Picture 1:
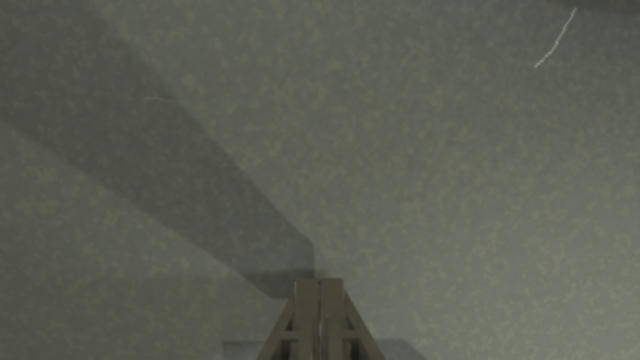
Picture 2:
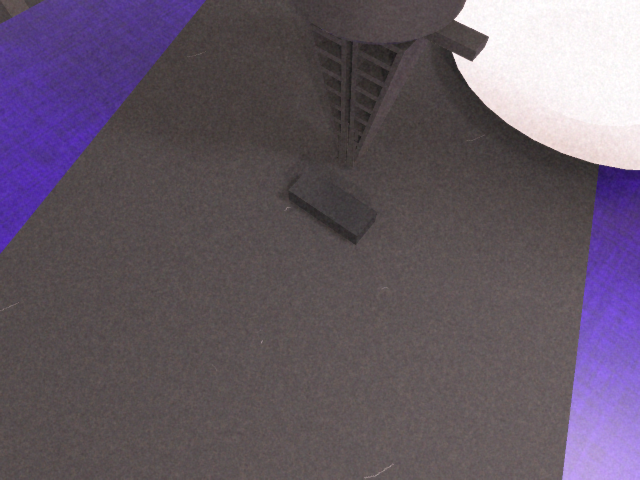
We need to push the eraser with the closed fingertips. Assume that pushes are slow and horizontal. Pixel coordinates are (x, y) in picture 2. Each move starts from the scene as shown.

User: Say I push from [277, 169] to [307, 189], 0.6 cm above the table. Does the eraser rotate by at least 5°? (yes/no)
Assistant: no

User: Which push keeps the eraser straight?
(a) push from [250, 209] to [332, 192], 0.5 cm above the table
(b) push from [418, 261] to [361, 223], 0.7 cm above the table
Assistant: (b)

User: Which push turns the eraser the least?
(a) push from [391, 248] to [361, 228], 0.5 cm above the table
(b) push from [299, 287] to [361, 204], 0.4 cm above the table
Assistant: (a)

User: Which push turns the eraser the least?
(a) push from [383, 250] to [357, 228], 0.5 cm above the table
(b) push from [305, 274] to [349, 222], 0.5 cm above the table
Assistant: (a)
